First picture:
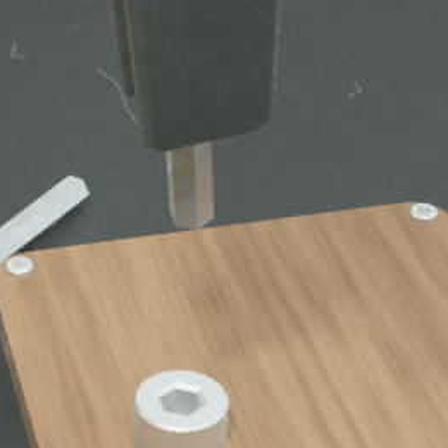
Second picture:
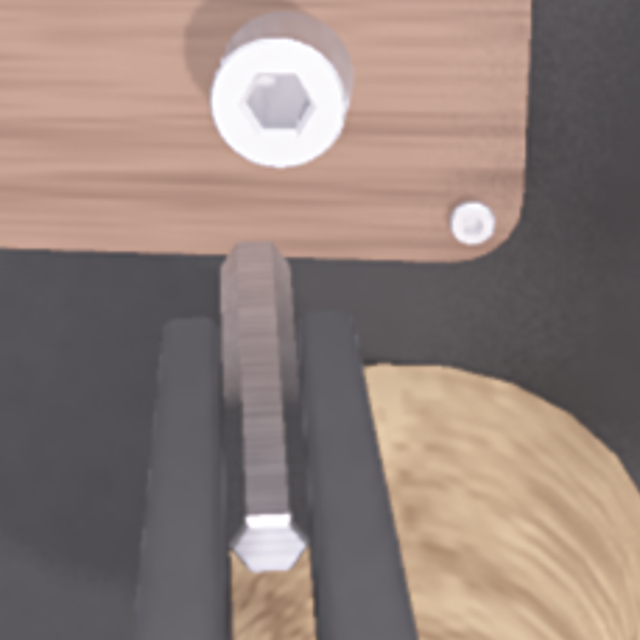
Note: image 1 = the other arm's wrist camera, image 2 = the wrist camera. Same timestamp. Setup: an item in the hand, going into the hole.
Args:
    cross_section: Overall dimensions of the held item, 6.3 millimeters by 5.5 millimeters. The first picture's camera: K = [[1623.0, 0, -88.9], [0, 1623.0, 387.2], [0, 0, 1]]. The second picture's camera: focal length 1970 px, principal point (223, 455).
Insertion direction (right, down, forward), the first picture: [0.07, 0.77, 0.64]
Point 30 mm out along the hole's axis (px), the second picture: (235, 230)
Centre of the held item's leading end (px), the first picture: (192, 216)
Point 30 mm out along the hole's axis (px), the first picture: (188, 241)
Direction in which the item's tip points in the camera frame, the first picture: [0.17, 0.63, 0.76]
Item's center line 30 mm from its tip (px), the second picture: (265, 476)
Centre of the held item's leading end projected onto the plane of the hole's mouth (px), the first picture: (182, 409)
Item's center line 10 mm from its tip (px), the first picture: (189, 164)
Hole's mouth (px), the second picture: (277, 105)
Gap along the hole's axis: 36.0 mm
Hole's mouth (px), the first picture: (180, 398)
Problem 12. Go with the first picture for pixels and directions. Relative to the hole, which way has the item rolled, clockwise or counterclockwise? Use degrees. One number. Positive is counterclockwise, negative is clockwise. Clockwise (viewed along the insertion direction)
0
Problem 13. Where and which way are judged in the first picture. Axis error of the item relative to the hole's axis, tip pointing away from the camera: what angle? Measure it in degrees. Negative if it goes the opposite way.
11
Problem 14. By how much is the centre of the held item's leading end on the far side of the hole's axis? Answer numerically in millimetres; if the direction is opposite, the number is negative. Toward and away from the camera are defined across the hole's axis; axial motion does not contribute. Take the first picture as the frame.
-2.6
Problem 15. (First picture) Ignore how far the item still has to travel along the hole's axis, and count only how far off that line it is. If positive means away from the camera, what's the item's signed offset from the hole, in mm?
-2.6 mm
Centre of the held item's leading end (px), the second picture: (254, 264)
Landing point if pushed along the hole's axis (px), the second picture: (301, 109)
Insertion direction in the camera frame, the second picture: [0.15, -0.54, 0.83]
